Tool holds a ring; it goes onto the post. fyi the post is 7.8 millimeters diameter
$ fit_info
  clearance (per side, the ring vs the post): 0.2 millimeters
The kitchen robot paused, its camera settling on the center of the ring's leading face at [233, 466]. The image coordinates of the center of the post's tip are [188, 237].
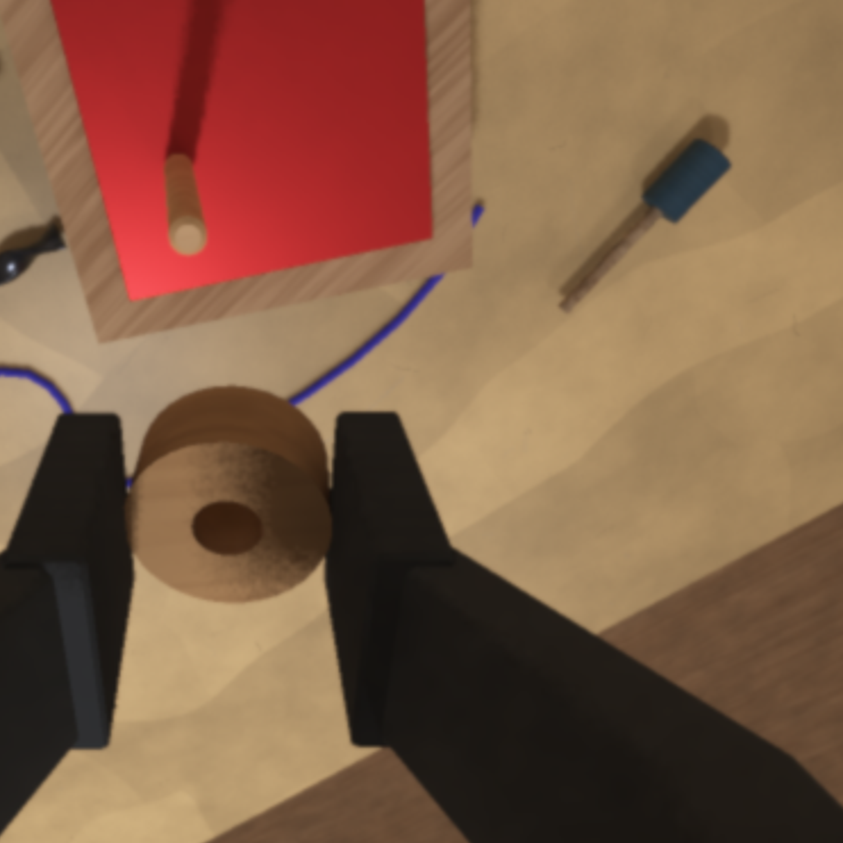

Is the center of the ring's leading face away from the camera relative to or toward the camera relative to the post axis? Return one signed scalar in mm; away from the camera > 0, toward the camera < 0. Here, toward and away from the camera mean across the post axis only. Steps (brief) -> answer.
Leading end at [233, 466], post at [188, 237]
Gap along the axis ≈ 73.4 mm
Pushed straight on, it lands at [201, 276]
Its miss has a component of 40.2 px away from the camera
Scale that way ≈ 4.86 px/mm
Offset = 40.2 / 4.86 = 8.3 mm
Final answer: 8.3

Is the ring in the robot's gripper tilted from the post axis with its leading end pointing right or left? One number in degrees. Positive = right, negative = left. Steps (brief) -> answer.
Leading end at [233, 466]
10 mm back along its center line: [228, 515]
If it were straight, that would be at [241, 511]
The difference has a component of 13.5 px left
At about 8.45 px/mm, that's 13.5 / 8.45 = 1.6 mm
Its tail end leans asin(1.6 / 10) = 9° that way, so its leading end points right
Final answer: 9
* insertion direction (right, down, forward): [-0.09, -0.55, 0.83]
